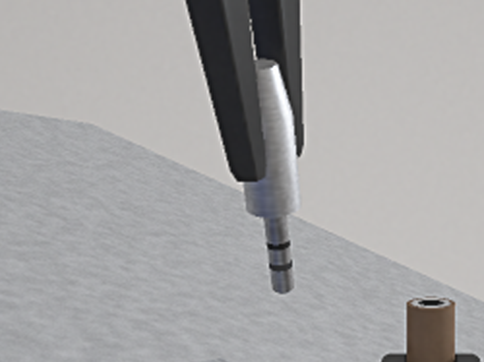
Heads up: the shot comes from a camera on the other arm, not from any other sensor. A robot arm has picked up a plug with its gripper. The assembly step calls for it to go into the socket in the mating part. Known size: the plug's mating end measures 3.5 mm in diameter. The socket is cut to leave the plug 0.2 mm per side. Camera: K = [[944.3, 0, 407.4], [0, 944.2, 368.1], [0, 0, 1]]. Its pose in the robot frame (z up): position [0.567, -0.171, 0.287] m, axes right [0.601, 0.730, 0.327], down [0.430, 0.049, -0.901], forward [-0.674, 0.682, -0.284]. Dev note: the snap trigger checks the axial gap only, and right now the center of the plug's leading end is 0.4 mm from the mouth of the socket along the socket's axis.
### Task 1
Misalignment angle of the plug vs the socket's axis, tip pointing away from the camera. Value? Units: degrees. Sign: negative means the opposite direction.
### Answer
+15.4

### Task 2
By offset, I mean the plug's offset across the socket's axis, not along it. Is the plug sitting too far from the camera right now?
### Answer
Yes

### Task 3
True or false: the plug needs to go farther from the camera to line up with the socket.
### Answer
False

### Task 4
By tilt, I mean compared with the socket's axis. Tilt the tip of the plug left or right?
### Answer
Left

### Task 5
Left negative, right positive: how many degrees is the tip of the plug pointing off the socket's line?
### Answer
2.6°

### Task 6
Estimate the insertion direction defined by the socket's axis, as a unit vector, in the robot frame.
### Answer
[0.20, 0.26, -0.95]

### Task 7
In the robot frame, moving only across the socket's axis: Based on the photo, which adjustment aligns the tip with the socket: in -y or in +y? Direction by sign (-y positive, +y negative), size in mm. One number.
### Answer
-12.5

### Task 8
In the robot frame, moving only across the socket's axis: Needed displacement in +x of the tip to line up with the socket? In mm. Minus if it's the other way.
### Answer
+18.7

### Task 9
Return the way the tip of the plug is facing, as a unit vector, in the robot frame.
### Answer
[0.01, 0.44, -0.90]

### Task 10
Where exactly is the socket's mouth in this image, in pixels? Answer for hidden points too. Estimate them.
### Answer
[431, 303]

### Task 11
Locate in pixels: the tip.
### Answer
[283, 290]

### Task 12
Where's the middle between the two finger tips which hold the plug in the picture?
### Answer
[270, 167]

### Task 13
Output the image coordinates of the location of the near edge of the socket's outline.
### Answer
[432, 306]

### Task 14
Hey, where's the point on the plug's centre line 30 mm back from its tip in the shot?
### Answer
[261, 98]

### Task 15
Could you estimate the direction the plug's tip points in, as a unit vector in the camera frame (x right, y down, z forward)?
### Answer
[0.03, 0.84, 0.55]

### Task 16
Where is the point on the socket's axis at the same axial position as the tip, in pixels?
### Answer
[431, 300]

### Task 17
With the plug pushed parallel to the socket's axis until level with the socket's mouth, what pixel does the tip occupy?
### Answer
[283, 293]
